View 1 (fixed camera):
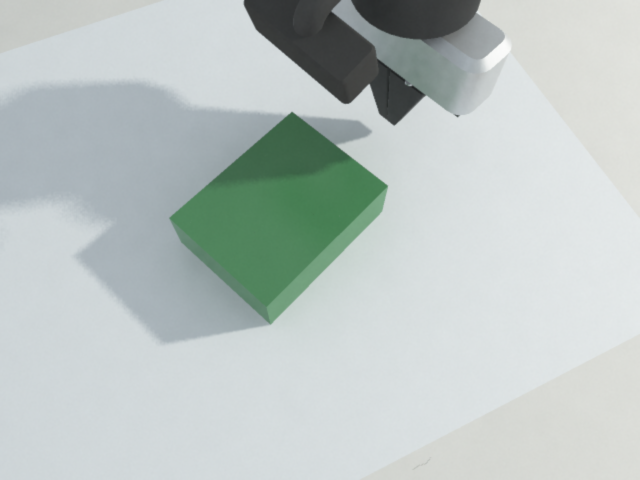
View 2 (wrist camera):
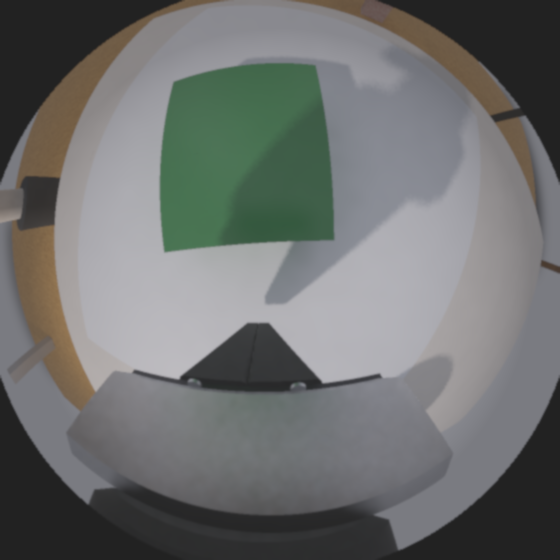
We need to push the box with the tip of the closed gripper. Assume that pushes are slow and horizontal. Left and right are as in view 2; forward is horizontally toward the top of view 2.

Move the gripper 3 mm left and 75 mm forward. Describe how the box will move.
It slides along with almost no turn.

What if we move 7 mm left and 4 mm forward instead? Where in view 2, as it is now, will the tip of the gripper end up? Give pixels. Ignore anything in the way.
[246, 320]
